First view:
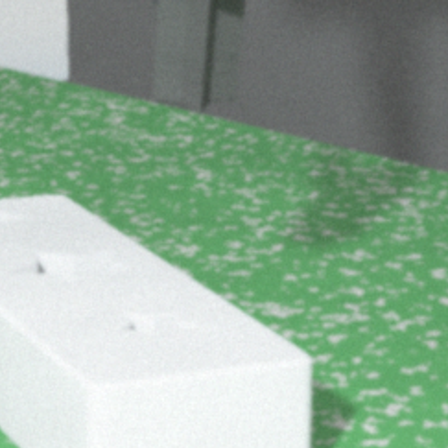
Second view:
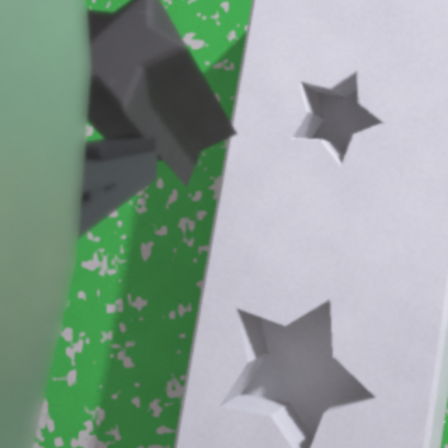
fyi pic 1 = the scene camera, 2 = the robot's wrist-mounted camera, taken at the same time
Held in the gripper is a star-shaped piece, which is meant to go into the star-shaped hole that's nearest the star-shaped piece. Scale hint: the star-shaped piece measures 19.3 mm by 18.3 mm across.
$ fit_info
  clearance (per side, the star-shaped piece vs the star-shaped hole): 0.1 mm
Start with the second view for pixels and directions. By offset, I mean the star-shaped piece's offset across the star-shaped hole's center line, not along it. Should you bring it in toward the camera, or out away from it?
In toward the camera
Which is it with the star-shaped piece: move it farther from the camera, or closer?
Move it closer to the camera, 11 mm.
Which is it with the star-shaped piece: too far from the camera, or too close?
Too far from the camera, 11 mm.
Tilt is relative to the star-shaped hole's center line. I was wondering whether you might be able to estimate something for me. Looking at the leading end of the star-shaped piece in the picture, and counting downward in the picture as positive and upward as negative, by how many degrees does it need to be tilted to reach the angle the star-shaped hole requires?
-18°
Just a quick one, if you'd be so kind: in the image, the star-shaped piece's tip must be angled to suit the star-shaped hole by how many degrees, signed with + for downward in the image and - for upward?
-18°
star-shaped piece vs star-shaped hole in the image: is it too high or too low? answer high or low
low
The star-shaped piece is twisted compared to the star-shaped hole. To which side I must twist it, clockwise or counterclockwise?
Clockwise
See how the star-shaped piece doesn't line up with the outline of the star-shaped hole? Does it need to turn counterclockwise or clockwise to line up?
clockwise
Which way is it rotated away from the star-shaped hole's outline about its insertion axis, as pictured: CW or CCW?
CCW
